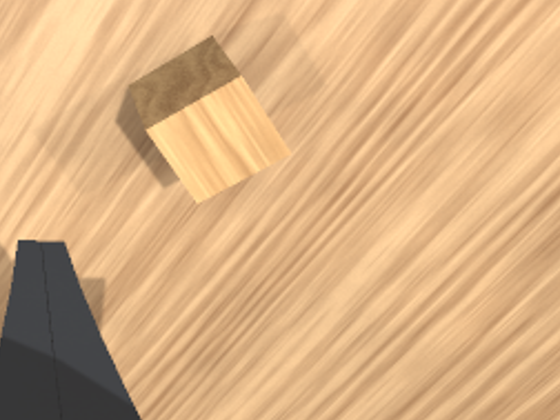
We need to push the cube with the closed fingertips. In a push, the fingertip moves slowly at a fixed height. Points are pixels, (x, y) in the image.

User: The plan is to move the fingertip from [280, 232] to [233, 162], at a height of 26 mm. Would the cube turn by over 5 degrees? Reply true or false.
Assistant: false
